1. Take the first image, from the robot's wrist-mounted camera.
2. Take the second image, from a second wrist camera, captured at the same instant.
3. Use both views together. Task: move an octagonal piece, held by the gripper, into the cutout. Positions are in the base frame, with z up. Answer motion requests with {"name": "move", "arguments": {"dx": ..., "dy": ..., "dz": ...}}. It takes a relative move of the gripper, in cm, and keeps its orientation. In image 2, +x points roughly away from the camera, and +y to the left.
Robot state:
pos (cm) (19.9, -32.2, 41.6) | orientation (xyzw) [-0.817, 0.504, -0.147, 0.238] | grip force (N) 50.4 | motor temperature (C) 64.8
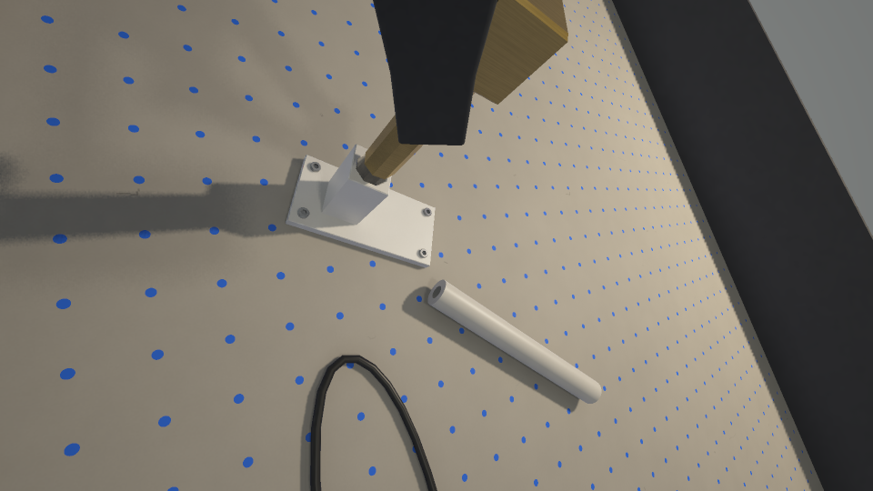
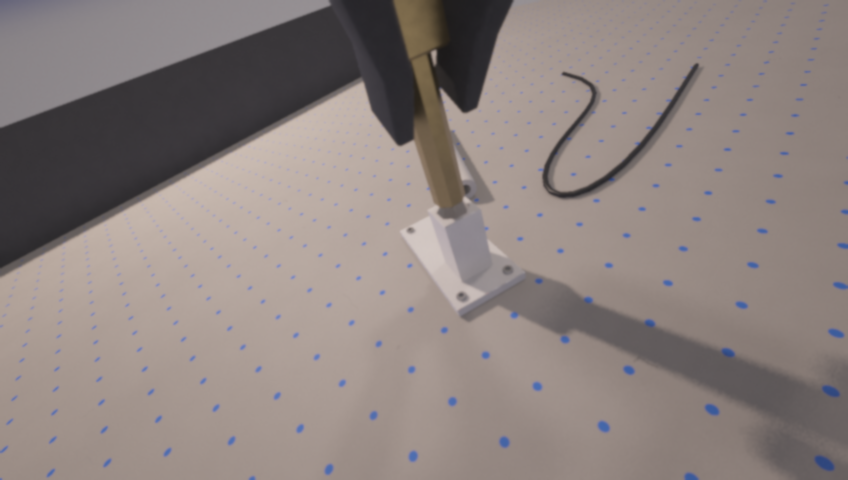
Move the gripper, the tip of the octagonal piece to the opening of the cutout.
{"name": "move", "arguments": {"dx": -0.1, "dy": 0.0, "dz": -0.5}}
